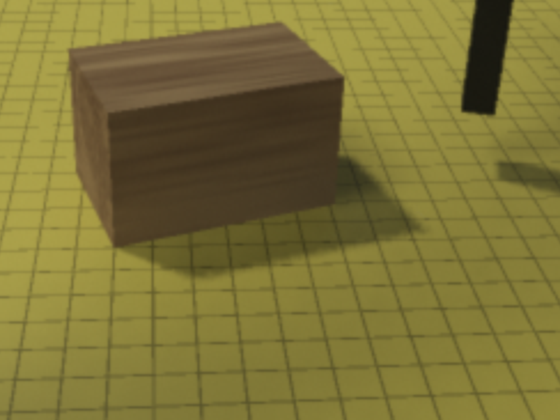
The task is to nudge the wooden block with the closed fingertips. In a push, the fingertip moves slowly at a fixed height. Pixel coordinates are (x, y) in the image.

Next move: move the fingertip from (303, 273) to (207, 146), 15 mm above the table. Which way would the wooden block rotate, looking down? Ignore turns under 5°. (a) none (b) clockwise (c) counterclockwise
a
